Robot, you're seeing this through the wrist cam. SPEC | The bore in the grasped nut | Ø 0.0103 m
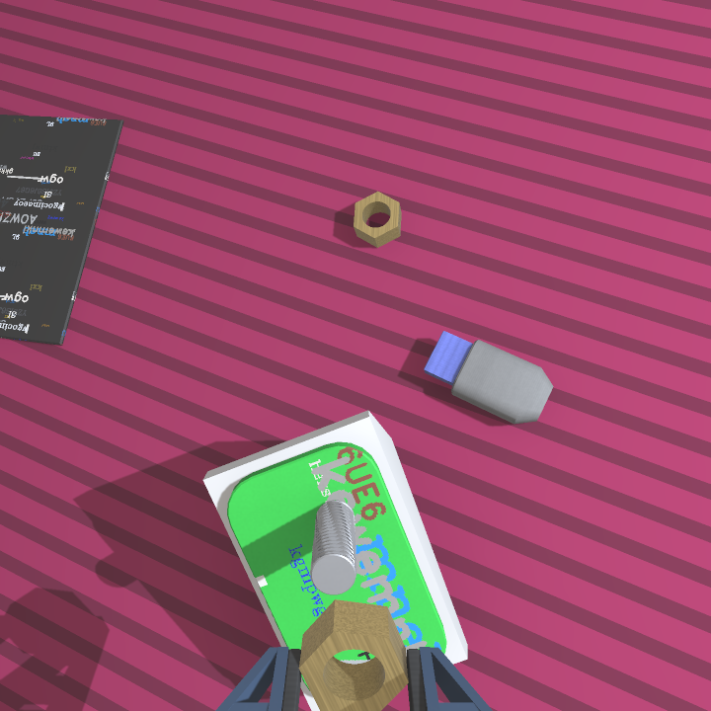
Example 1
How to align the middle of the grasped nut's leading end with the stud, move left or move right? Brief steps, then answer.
Leading end at [354, 639], stud at [333, 575]
Gap along the axis ≈ 22.0 mm
Pushed straight on, it lands at [353, 574]
Its miss has a component of 19.6 px right
Scale that way ≈ 4.73 px/mm
Offset = 19.6 / 4.73 = 4.1 mm
Answer: left
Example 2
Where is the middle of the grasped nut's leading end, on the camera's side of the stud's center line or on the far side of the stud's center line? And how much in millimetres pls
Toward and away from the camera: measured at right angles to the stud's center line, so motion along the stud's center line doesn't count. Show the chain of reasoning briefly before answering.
Leading end at [354, 639], stud at [333, 575]
Gap along the axis ≈ 22.0 mm
Pushed straight on, it lands at [353, 574]
Its miss has a component of 1.2 px towards the camera
Scale that way ≈ 4.31 px/mm
Offset = 1.2 / 4.31 = 0.3 mm
Answer: 0.3 mm to the camera's side
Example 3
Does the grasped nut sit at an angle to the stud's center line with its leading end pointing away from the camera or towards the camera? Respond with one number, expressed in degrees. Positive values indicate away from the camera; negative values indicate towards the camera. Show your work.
If it were straight, the grasped nut would be seen about 35° from end-on
It's seen about 39° from end-on
Its rear end leans 39 - 35 = 4° away from the camera, so its leading end points towards the camera
Answer: -4
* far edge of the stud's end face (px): [333, 595]
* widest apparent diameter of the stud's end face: 45 px
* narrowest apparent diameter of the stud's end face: 41 px
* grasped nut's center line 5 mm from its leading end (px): [354, 660]
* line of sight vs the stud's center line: 30°
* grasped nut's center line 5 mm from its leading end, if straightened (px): [354, 658]
